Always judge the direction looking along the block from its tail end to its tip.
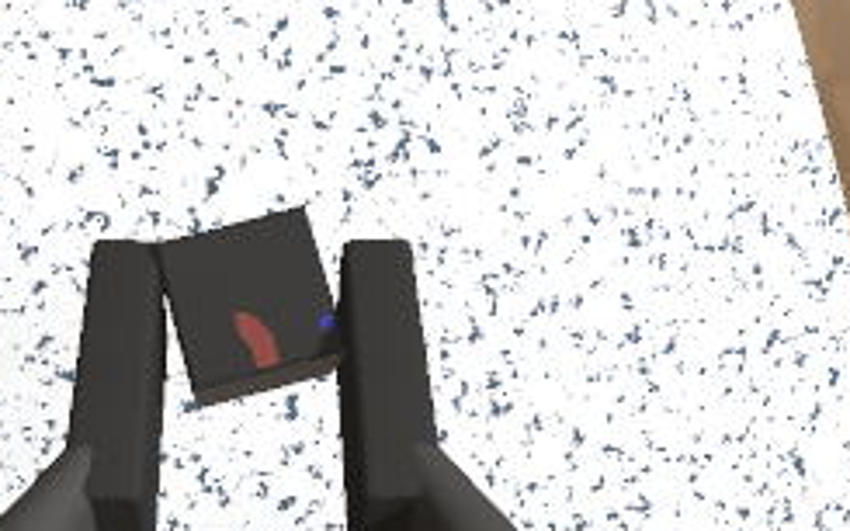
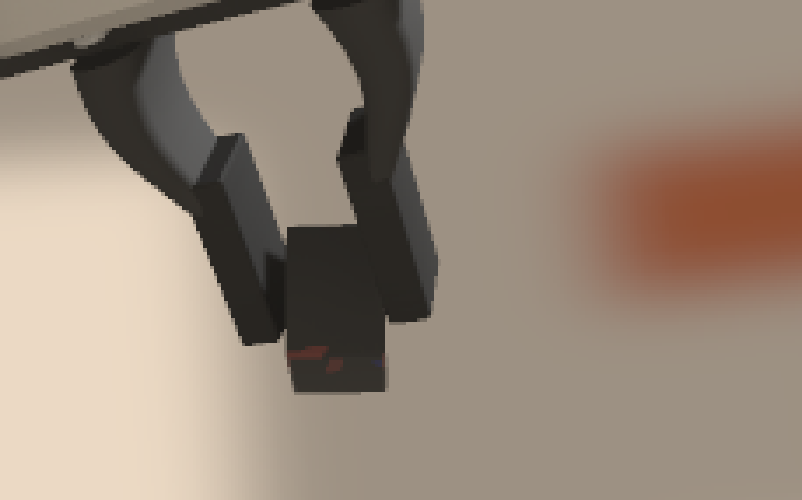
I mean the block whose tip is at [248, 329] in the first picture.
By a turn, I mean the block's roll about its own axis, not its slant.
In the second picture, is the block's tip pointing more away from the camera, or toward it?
toward
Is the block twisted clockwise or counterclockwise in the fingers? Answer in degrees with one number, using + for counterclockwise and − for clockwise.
15.2
